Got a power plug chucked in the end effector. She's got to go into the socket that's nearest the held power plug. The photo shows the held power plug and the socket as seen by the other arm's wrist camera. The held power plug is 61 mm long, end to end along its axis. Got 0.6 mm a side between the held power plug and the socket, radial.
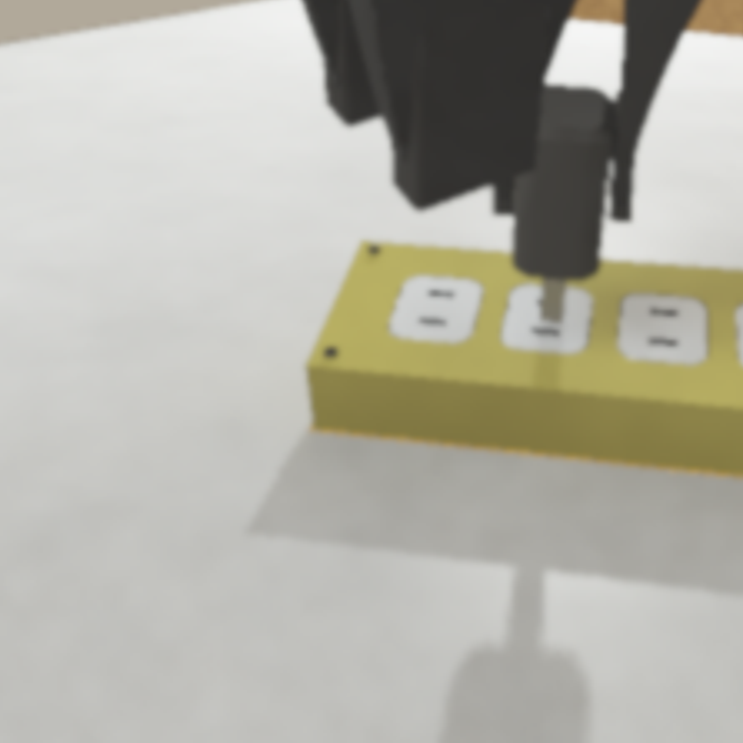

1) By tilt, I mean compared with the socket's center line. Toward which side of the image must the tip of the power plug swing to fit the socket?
Right
